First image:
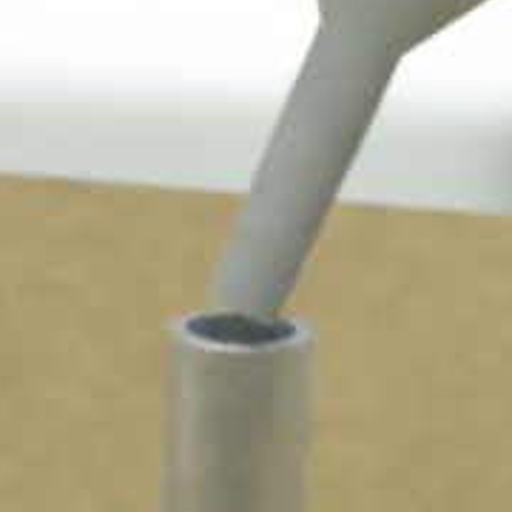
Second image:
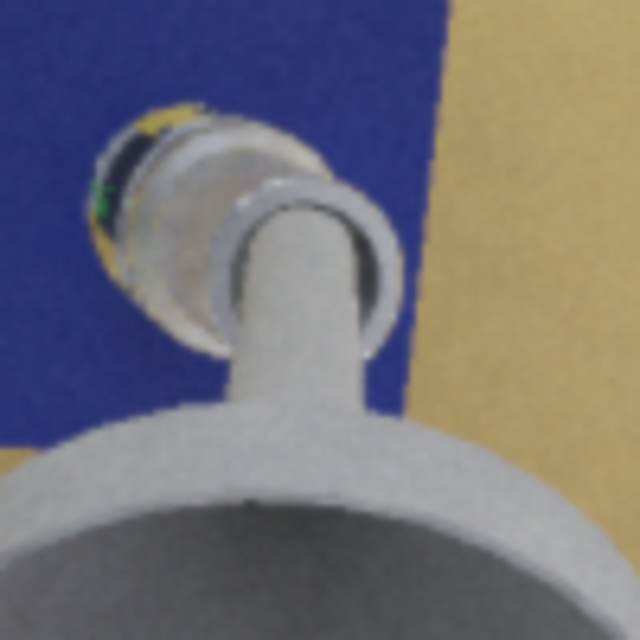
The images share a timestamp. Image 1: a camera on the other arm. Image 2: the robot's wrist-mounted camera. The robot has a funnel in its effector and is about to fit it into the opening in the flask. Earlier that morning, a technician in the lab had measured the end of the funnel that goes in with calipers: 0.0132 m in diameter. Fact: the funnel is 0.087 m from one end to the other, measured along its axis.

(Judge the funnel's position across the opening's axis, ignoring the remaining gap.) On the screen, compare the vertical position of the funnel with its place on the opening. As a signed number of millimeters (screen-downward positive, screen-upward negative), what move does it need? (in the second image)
+3.0 mm
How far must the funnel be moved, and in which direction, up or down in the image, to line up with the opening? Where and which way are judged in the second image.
3.0 mm down
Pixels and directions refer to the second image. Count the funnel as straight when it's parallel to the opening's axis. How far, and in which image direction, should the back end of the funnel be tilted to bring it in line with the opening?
14° to the right
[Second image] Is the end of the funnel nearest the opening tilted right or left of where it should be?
right
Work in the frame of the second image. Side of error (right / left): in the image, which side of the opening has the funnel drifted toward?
Left
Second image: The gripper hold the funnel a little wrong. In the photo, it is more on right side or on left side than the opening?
Left side
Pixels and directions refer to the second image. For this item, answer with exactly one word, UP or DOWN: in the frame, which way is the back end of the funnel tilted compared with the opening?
DOWN
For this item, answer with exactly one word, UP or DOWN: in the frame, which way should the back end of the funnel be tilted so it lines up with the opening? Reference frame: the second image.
UP
